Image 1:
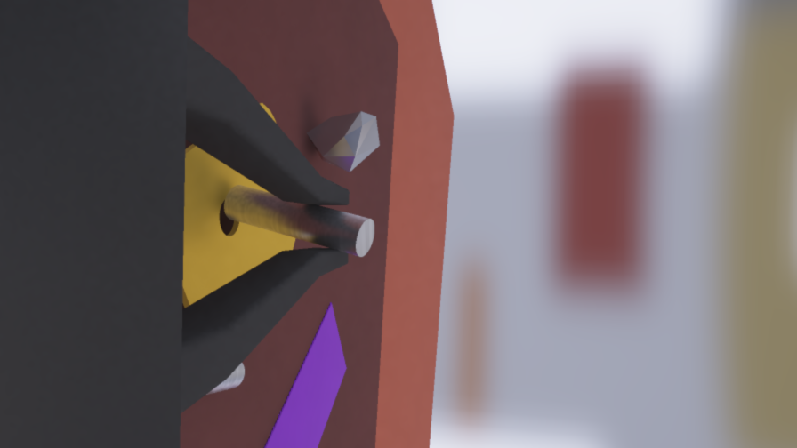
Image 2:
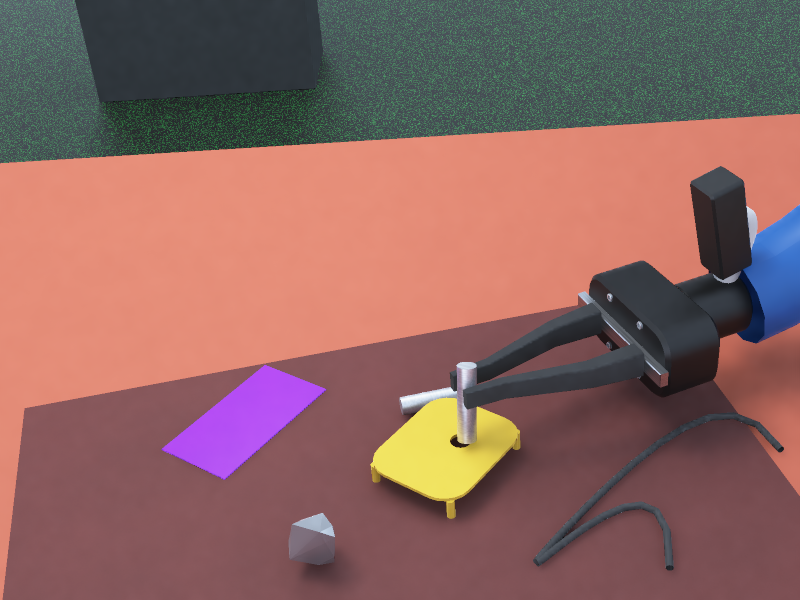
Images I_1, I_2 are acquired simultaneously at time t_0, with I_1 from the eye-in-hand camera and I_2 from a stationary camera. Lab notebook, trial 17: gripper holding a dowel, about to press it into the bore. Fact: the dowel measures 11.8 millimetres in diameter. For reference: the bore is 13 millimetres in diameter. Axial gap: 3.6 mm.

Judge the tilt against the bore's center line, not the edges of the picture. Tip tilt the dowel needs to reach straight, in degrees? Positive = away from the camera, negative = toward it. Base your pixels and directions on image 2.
+15°
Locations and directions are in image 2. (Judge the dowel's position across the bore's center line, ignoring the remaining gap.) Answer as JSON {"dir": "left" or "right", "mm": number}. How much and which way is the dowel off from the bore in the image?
{"dir": "right", "mm": 3.9}
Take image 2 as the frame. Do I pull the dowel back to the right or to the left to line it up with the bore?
left
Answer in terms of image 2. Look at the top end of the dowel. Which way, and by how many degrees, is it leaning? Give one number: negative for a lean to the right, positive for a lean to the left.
-3°
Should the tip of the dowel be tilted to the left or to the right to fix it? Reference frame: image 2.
The tip should be tilted to the right.
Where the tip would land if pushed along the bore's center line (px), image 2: (467, 444)
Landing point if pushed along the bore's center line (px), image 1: (226, 202)
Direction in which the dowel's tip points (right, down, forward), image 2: [0.02, 0.95, 0.32]
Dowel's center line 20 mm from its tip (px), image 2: (466, 409)
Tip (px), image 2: (467, 439)
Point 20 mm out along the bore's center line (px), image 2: (459, 415)
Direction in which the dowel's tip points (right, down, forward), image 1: [-0.91, -0.23, 0.35]
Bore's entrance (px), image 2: (460, 440)
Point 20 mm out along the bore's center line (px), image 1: (285, 217)
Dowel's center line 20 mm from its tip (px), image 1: (287, 216)
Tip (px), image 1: (236, 202)
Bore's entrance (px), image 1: (229, 216)
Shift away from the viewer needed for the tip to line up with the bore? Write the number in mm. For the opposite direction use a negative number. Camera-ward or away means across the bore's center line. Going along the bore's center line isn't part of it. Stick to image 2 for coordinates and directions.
3.6
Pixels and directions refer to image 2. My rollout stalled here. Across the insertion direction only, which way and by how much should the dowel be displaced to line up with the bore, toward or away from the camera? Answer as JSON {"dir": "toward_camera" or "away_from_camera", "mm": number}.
{"dir": "away_from_camera", "mm": 3.6}
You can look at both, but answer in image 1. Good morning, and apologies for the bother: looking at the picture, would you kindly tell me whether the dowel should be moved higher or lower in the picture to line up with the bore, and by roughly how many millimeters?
Lower, by 4.8 mm
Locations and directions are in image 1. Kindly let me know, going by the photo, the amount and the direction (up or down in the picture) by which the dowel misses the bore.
Up, 4.8 mm
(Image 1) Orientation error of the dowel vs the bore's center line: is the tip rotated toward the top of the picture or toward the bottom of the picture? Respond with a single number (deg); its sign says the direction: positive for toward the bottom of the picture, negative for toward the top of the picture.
-13
